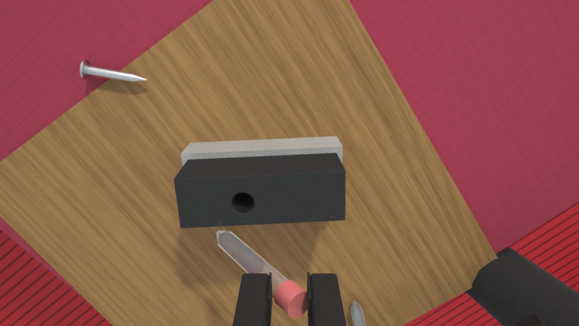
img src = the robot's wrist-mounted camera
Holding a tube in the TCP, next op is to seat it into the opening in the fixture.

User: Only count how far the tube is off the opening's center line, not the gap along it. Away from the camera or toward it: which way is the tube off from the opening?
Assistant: away

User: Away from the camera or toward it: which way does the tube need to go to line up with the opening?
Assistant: toward

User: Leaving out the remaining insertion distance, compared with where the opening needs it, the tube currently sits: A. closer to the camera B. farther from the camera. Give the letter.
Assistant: B

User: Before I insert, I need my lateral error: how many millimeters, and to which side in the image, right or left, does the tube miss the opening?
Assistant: 9.0 mm, left

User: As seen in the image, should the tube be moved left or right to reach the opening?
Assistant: Right

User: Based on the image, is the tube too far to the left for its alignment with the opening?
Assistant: Yes

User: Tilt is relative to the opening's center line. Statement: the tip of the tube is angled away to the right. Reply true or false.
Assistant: false

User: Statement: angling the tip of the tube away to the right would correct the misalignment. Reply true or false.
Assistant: true
